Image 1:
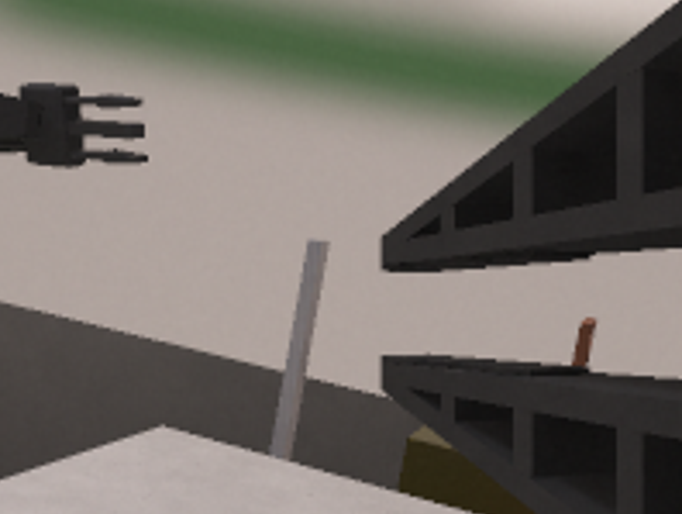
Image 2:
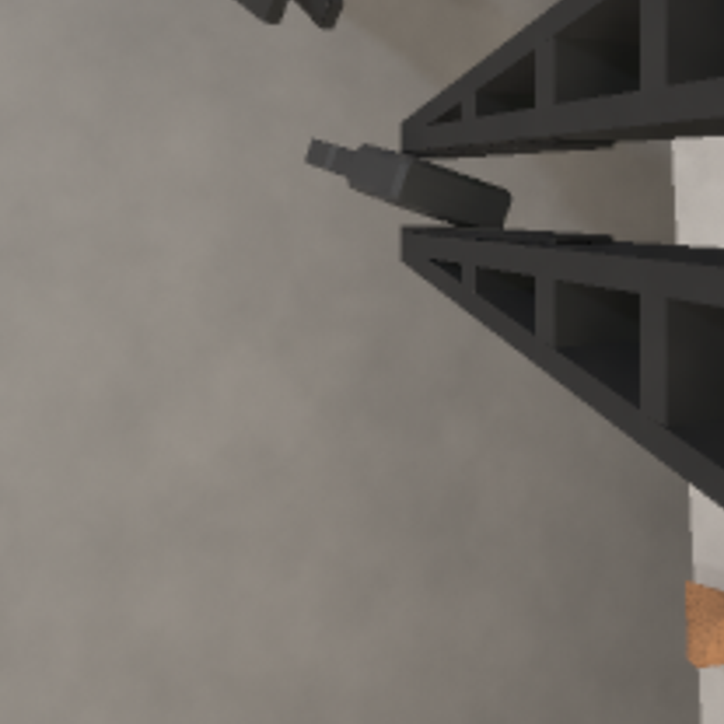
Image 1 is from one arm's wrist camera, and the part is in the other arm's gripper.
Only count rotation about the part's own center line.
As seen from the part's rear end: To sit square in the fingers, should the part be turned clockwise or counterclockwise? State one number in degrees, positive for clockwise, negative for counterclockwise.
-16

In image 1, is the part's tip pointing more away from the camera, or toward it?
Toward
